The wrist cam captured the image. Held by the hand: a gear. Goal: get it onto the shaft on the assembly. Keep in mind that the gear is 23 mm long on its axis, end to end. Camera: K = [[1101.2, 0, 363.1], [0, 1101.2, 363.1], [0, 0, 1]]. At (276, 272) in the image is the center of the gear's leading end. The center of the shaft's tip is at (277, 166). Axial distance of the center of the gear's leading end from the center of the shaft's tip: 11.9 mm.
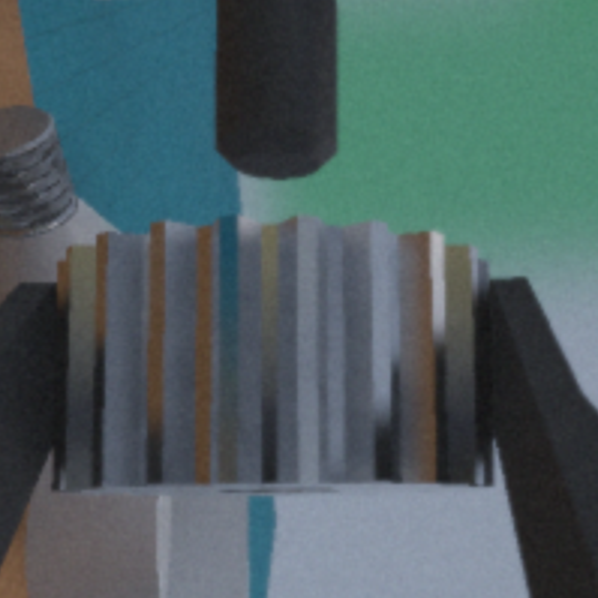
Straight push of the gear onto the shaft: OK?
Yes. It's lined up and straight, so push it straight on.
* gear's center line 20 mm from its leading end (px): (277, 458)
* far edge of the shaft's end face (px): (277, 179)
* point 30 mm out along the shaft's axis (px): (277, 440)
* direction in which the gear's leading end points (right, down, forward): [-0.01, -0.99, 0.14]
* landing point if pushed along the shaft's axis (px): (276, 166)
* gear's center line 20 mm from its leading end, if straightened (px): (277, 458)
